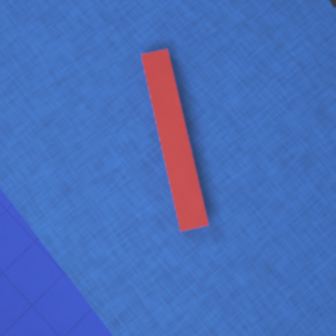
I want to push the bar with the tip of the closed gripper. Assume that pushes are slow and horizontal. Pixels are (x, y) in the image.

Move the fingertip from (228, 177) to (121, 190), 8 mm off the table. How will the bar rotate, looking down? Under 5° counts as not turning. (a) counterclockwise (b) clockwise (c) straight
b
